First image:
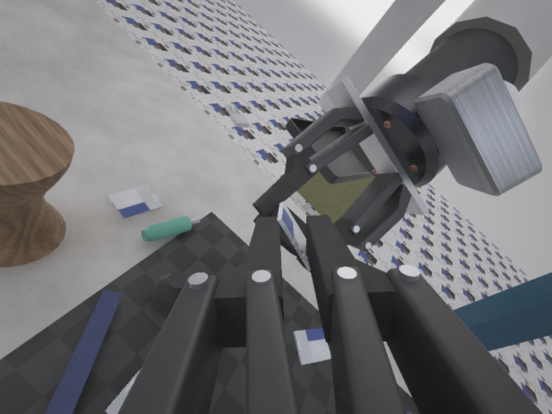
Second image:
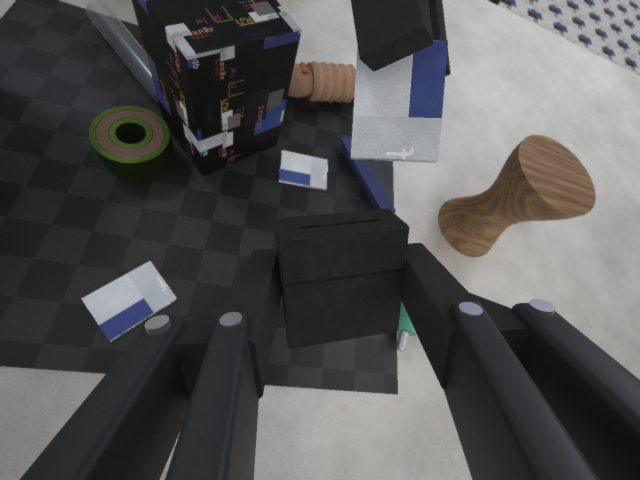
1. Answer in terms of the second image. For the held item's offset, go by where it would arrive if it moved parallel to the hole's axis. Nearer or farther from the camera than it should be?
farther

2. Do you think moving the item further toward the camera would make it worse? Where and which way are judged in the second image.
No

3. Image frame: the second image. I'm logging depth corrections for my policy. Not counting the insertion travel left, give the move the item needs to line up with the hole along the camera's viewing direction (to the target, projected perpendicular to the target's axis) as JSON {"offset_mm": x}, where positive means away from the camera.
{"offset_mm": -4.4}

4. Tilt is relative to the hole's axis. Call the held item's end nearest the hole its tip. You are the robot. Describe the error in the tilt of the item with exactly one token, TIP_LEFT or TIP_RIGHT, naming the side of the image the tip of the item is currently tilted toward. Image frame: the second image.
TIP_LEFT

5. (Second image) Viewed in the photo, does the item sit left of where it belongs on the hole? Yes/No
No

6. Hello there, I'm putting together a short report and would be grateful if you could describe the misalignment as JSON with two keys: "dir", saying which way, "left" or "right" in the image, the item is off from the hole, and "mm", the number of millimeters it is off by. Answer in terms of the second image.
{"dir": "right", "mm": 14.8}

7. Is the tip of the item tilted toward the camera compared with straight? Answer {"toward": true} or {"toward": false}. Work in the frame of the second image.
{"toward": true}

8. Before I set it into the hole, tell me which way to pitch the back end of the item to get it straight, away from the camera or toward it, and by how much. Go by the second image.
Toward the camera by 22°
